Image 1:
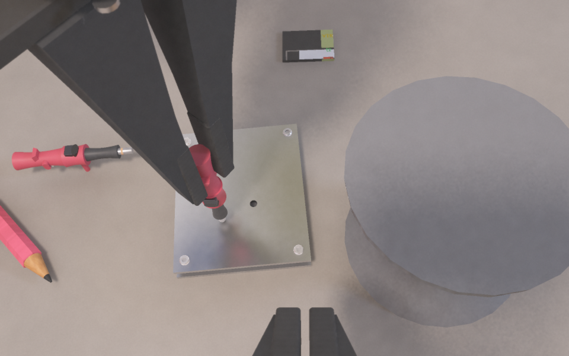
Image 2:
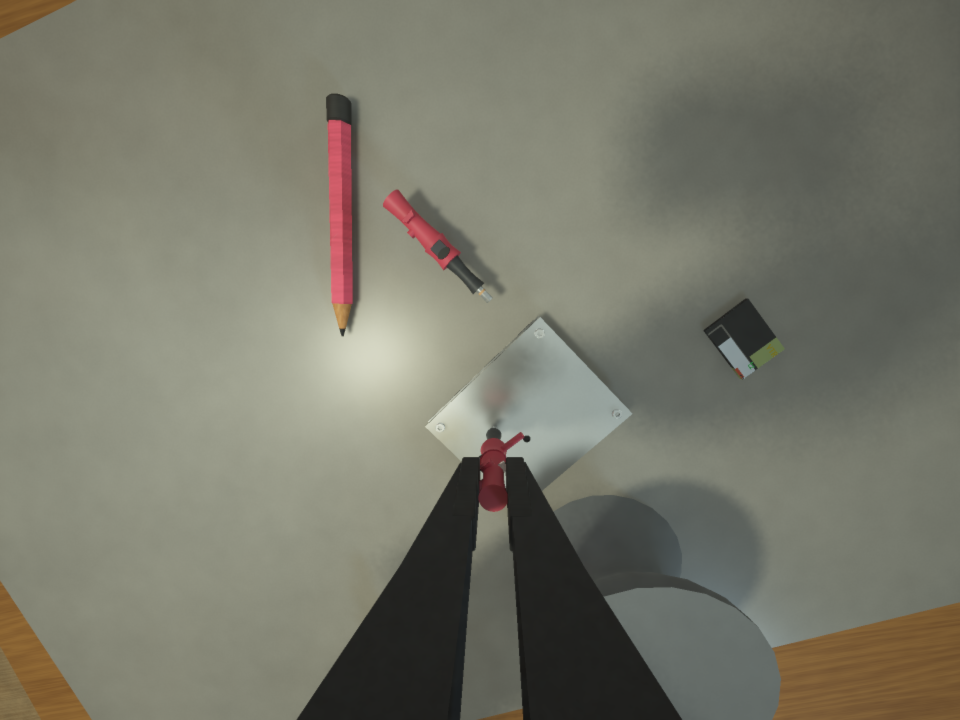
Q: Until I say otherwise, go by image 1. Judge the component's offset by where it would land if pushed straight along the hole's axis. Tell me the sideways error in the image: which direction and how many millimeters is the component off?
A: Left, 17.1 mm
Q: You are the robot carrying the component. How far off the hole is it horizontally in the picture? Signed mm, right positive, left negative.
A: -17.1 mm
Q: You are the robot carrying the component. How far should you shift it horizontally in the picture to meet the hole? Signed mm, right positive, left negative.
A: +17.1 mm
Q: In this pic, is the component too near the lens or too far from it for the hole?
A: Too near
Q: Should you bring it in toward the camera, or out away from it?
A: Out away from it
